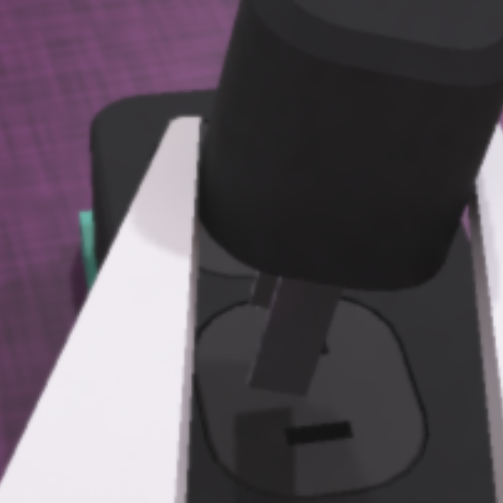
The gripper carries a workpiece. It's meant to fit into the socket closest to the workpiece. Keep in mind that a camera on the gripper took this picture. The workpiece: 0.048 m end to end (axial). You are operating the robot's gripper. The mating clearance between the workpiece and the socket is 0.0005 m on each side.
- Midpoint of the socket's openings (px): x=307, y=390
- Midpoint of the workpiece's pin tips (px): x=276, y=347
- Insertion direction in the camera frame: [-0.06, 0.76, 0.65]
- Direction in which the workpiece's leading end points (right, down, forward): [-0.24, 0.76, 0.60]
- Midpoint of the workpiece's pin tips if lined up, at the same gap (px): x=310, y=342
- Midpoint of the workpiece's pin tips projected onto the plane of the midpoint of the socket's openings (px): x=273, y=396
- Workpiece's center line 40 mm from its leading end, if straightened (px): x=293, y=51

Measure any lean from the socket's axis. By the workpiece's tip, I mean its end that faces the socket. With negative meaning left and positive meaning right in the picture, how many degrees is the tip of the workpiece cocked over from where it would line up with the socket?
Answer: -11°

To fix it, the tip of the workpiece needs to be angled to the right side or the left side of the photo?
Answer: It needs to be angled to the right side.

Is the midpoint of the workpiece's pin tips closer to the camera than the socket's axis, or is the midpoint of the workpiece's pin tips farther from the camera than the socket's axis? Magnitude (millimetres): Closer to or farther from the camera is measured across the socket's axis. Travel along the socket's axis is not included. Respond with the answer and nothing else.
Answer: Closer, 1.2 mm

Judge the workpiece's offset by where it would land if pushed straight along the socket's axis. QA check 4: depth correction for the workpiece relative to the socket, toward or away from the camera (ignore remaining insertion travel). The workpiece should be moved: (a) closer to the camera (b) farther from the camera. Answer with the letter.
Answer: b

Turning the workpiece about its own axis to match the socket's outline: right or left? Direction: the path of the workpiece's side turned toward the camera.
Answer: Right

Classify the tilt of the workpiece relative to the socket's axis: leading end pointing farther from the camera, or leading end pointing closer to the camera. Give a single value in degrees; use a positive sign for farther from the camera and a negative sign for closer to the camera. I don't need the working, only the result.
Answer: -3

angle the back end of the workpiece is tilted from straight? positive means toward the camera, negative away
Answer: -3°

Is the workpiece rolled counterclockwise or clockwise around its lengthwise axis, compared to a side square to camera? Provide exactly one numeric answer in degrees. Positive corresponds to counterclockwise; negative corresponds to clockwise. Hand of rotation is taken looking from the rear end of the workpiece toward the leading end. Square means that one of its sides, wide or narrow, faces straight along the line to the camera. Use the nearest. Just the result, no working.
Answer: 12
